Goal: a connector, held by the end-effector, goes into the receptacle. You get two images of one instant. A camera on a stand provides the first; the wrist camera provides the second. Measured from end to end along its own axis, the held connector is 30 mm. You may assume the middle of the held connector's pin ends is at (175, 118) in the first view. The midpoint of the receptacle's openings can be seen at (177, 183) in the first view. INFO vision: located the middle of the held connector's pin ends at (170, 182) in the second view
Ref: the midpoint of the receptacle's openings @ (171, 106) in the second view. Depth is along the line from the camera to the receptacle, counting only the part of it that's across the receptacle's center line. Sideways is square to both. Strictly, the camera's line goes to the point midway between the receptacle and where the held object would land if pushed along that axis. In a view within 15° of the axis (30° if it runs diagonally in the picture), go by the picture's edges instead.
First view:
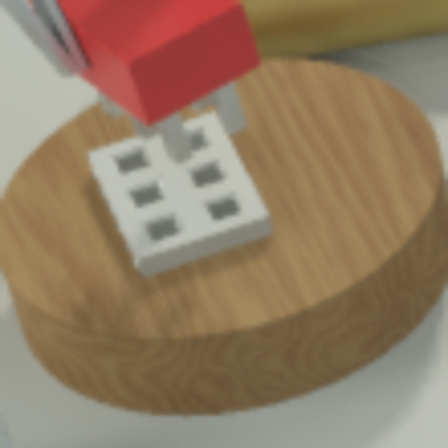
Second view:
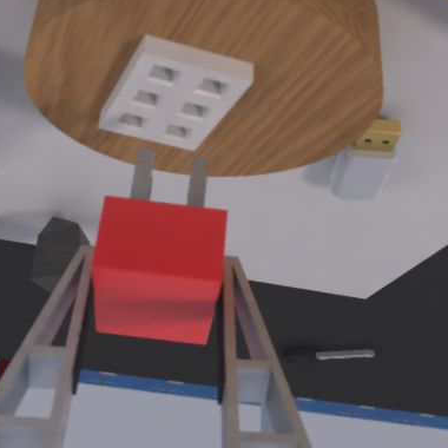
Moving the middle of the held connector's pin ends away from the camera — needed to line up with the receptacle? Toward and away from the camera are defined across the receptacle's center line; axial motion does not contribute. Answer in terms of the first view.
yes
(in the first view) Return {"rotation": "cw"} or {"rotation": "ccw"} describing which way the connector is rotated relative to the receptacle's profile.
{"rotation": "ccw"}
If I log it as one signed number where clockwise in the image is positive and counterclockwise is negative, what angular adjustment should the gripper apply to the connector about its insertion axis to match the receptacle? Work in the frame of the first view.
17°
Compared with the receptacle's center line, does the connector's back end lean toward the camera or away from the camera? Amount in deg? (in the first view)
away, 2 degrees
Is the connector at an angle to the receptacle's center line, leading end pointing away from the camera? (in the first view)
no
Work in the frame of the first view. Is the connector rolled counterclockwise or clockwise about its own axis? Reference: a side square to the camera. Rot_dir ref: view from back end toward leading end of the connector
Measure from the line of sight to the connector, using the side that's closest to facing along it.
counterclockwise
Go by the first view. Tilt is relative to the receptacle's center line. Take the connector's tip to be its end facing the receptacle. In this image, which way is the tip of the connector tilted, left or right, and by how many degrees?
Right, 3 degrees
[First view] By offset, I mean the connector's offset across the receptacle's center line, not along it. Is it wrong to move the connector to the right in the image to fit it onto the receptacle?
Yes
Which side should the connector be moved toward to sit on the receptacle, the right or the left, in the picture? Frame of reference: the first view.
left
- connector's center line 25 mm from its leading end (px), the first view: (140, 17)
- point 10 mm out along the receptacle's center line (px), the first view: (166, 145)
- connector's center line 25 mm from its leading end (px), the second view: (156, 288)
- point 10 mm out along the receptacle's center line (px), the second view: (167, 143)
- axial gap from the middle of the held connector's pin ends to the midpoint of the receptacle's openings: 18 mm
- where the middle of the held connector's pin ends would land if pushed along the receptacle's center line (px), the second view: (177, 114)
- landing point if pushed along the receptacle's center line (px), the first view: (194, 187)
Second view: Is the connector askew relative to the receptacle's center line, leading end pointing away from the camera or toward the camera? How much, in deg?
away, 3 degrees
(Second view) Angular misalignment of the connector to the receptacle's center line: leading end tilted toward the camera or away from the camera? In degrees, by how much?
away, 3 degrees
